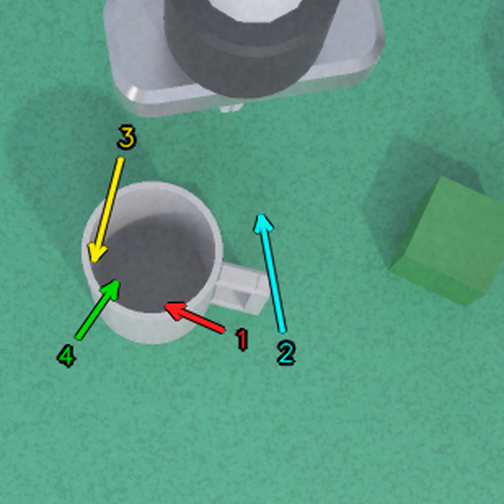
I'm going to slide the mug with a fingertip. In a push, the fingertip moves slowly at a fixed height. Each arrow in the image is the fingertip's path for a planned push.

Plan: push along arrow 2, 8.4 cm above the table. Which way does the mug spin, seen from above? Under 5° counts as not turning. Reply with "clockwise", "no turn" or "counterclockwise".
counterclockwise
